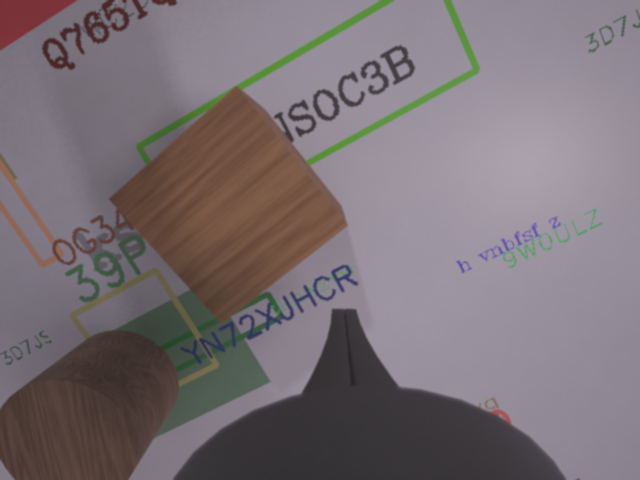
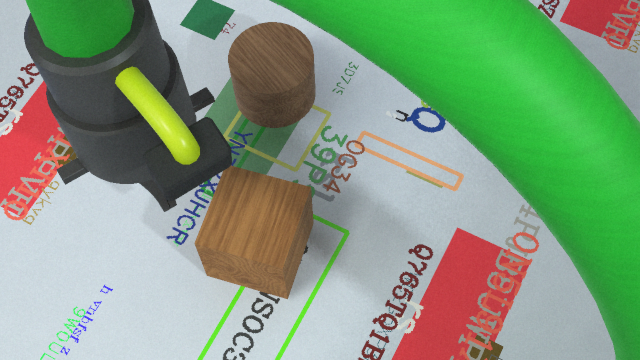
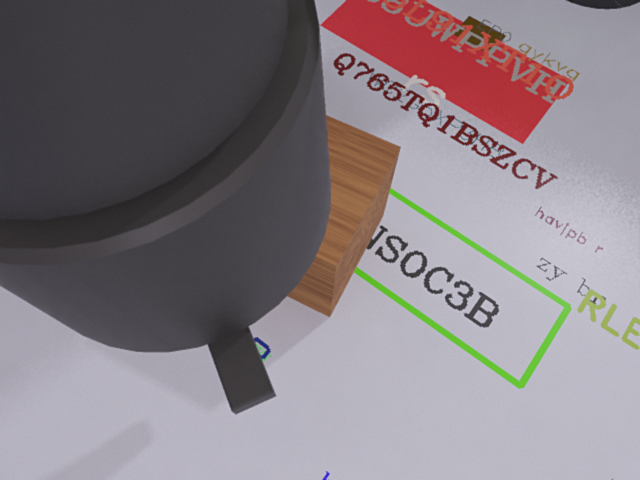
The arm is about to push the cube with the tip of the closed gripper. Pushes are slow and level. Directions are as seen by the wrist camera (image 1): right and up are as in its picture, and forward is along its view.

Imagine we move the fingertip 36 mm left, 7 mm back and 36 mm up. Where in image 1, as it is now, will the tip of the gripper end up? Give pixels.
(254, 227)

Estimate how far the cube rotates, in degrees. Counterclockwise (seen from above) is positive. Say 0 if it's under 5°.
0

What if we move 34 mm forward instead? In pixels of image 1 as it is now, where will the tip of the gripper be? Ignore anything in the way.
(339, 300)

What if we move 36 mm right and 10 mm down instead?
(429, 338)
